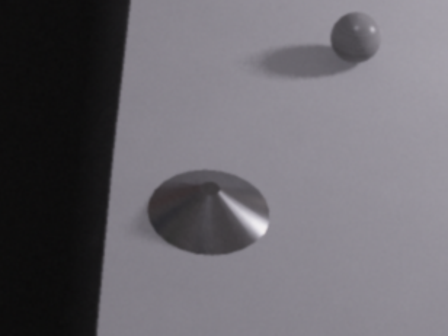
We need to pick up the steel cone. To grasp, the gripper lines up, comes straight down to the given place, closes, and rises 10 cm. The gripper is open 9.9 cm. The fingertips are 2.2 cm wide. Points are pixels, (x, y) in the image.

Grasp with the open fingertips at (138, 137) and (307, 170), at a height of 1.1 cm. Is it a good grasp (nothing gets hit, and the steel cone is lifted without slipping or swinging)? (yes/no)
no
